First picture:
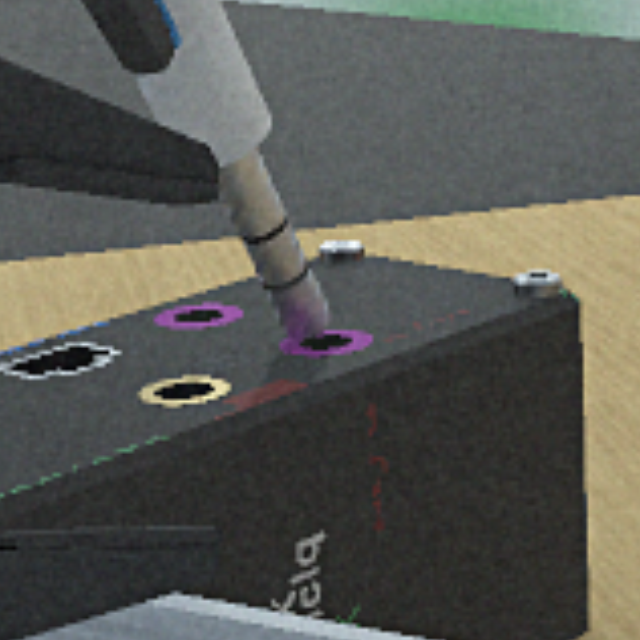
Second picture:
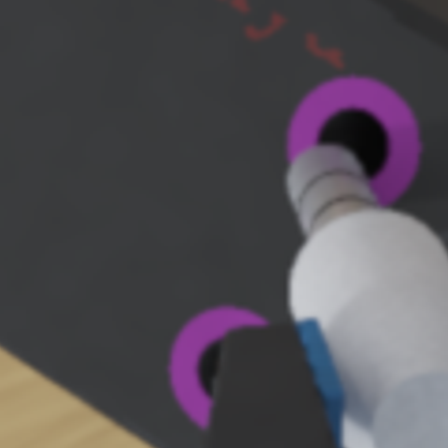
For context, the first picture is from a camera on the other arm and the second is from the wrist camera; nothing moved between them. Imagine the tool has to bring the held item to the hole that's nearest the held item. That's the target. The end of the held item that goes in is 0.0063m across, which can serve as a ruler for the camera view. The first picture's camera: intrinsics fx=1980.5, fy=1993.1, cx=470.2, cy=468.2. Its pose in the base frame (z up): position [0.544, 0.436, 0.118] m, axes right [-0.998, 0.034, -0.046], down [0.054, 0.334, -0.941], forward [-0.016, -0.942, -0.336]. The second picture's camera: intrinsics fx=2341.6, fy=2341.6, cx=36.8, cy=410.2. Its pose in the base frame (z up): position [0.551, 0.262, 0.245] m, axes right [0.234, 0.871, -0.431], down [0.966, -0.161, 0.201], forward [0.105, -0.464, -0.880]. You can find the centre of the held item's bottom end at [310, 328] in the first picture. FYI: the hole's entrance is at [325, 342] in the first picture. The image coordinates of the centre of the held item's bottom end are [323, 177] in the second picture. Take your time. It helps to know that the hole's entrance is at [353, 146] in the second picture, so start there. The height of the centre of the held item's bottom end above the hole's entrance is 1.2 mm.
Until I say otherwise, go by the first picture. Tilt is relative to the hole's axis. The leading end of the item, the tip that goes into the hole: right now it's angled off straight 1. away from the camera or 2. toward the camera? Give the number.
1
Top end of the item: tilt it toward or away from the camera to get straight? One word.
away
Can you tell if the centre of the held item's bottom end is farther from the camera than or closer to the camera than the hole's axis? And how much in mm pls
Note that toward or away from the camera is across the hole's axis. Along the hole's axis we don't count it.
farther, 3 mm
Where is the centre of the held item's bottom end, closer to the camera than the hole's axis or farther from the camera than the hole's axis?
farther
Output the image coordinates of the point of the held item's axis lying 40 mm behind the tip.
[189, 66]
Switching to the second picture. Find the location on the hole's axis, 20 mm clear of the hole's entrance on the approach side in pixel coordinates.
[274, 171]
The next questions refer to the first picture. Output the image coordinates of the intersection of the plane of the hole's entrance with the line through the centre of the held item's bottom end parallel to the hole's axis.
[310, 337]
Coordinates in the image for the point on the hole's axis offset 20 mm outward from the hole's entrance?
[314, 184]
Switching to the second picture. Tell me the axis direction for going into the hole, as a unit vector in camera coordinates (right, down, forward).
[0.43, -0.20, 0.88]
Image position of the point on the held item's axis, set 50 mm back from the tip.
[413, 384]
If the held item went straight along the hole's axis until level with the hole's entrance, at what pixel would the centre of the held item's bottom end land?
[327, 175]
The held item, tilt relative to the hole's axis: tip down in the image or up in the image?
up
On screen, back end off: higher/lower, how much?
Lower, 17°
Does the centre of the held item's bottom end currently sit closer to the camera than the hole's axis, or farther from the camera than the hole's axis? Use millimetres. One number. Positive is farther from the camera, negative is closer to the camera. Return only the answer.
+3
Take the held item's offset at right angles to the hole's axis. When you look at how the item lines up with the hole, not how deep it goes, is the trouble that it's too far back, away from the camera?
Yes
